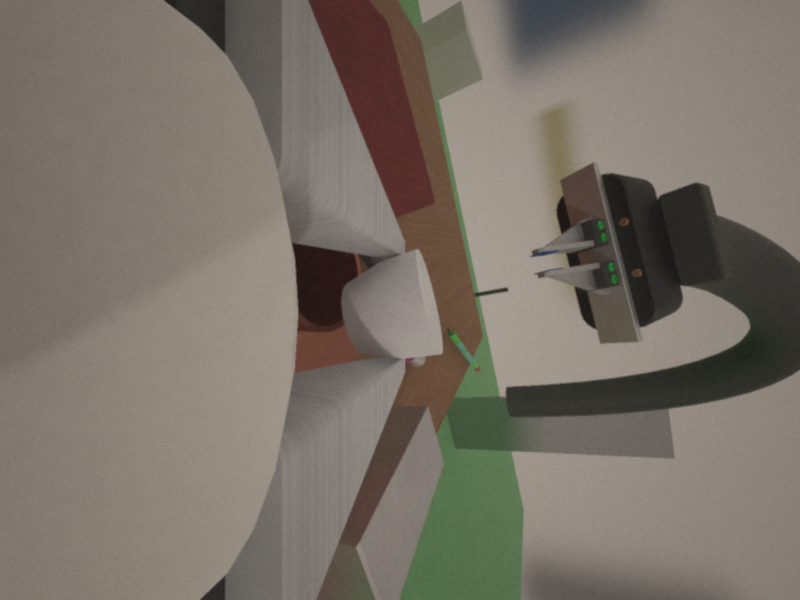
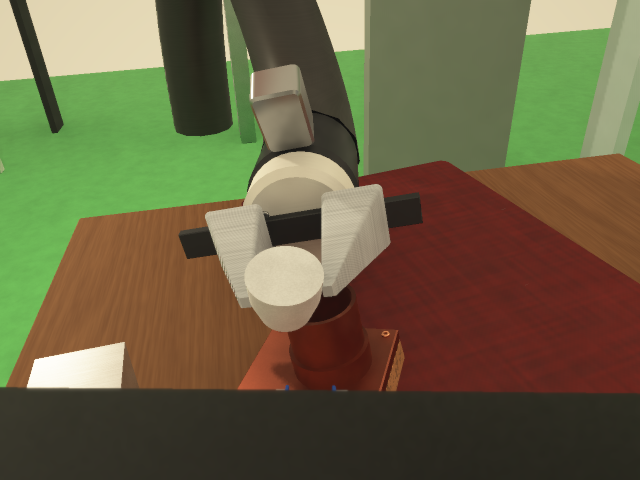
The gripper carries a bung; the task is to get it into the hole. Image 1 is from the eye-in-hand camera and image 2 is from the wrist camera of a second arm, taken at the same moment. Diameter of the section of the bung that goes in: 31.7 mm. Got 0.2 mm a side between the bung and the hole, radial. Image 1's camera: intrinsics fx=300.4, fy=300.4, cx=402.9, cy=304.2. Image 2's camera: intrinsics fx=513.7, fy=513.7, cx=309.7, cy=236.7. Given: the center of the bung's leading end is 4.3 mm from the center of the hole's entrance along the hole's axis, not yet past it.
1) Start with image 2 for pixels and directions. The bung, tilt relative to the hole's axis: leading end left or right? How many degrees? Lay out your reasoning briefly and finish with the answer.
Leading end at x=285, y=310
20 mm back along its center line: x=284, y=281
If it were straight, that would be at x=275, y=273
The difference has a component of 7.2 px right
At about 2.32 px/mm, that's 7.2 / 2.32 = 3.1 mm
Its tail end leans asin(3.1 / 20) = 9° that way, so its leading end points left
Answer: left, 9°
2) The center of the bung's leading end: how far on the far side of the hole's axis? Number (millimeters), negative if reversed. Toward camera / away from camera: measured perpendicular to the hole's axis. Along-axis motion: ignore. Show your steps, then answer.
Image 2: leading end at x=285, y=310, hole at x=318, y=300
Image 1: leading end at x=357, y=317, hole at x=327, y=274
Let g be the gap along the axis, d the offset away from image 2's camera, and s the offset to the right in image 2
s ≈ -15.7 mm
In image 2 it looks -0.6 mm out along the axis: 0.82 g + 0.57 d + 0.02 s = -0.6
In image 1 it looks 8.6 mm out along the axis: 0.74 g - 0.67 d - 0.06 s = 8.6
Solving: g = 4.3 mm, d = -6.7 mm
Answer: -6.7
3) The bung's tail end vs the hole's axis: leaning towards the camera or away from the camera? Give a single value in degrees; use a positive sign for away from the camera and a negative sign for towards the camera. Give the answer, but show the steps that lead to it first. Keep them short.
If it were straight, the bung would be seen about 55° from end-on
It's seen about 37° from end-on
Its tail end leans 55 - 37 = 18° towards the camera, so its leading end points away from the camera
Answer: -18
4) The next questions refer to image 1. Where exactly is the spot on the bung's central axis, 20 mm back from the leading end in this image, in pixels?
x=415, y=304
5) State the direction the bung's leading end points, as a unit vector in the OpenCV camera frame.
[-0.96, 0.22, 0.20]
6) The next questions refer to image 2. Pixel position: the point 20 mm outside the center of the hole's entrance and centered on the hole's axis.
x=309, y=265
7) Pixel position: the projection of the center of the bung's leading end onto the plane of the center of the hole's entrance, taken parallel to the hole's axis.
x=287, y=317
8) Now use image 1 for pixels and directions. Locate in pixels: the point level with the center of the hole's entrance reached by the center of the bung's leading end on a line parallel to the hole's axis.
x=347, y=317
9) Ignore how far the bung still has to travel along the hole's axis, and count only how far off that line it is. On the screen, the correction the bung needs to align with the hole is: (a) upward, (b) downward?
(a) upward
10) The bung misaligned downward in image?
Yes
